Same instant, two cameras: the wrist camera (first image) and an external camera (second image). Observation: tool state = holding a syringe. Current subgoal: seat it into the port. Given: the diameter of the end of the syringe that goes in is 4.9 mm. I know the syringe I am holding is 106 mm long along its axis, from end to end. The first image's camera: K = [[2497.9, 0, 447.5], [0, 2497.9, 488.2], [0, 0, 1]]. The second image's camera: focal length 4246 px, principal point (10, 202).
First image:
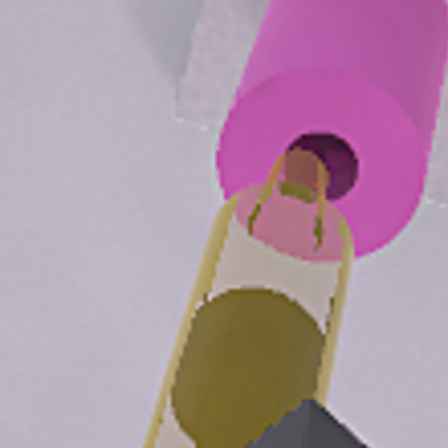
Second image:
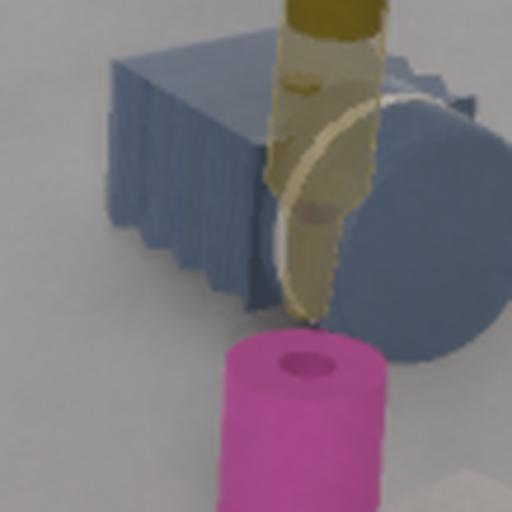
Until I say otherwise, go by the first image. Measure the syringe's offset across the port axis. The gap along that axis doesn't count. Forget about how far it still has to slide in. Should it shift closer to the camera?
No

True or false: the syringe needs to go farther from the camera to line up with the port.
True

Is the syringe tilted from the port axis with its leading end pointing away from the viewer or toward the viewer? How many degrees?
2° away

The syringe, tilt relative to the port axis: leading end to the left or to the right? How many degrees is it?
1° left
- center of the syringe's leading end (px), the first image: (298, 176)
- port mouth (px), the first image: (320, 167)
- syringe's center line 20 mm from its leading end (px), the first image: (268, 298)
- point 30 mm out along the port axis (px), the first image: (266, 365)
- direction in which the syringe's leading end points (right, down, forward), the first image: [0.04, -0.48, 0.87]
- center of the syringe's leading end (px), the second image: (305, 311)
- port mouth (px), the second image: (306, 364)
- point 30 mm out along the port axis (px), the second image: (325, 54)
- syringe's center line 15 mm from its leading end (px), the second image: (320, 157)
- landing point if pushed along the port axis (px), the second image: (302, 356)
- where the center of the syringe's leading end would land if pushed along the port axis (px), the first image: (306, 150)

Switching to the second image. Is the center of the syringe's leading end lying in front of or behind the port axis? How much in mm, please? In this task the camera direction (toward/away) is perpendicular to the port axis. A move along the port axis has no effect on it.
1.5 mm behind

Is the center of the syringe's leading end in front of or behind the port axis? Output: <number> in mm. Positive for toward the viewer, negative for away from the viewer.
-1.5
